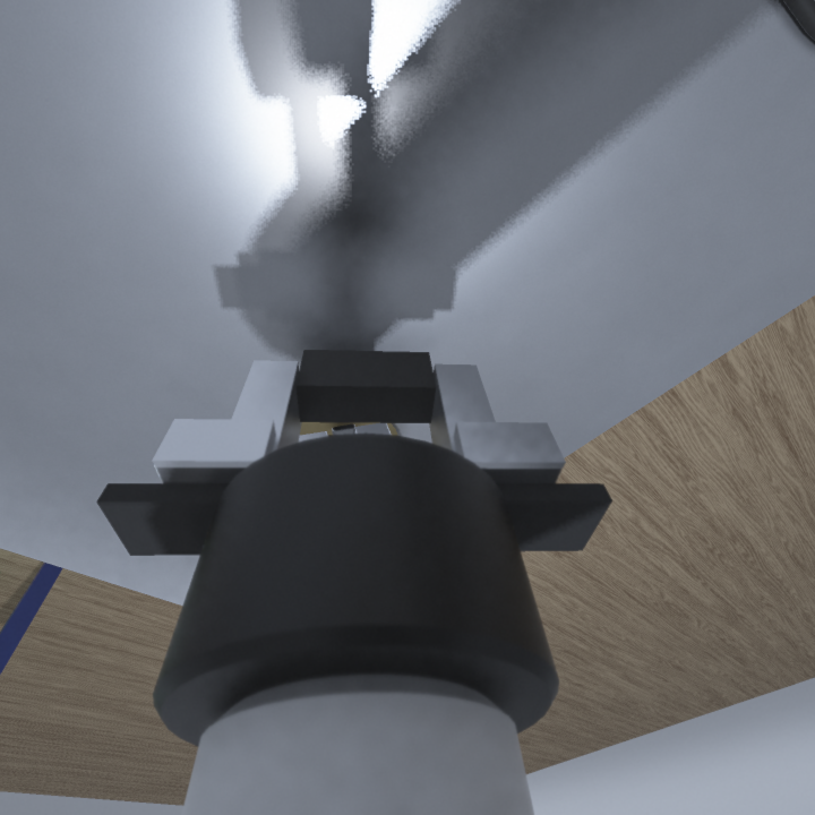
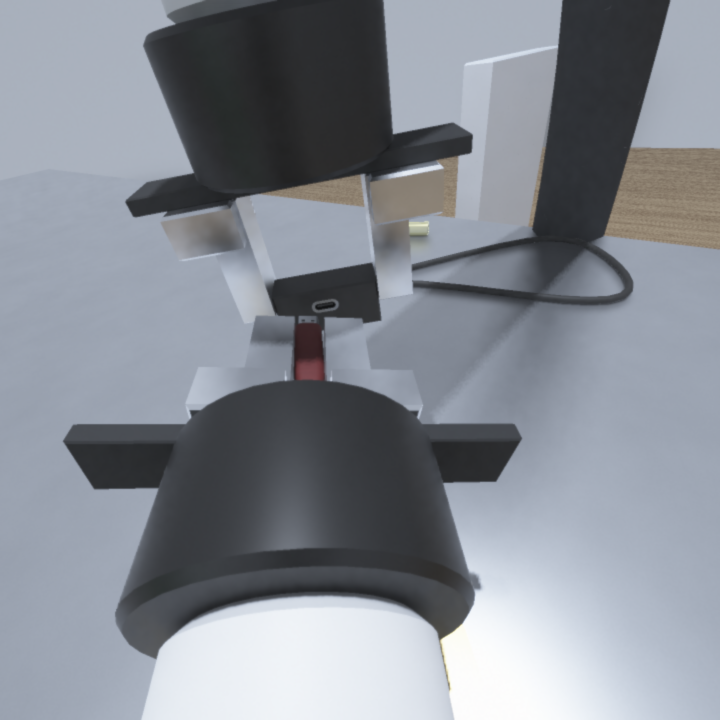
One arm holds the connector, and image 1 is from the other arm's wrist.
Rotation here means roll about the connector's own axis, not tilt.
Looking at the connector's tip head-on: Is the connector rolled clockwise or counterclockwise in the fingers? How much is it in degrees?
0°
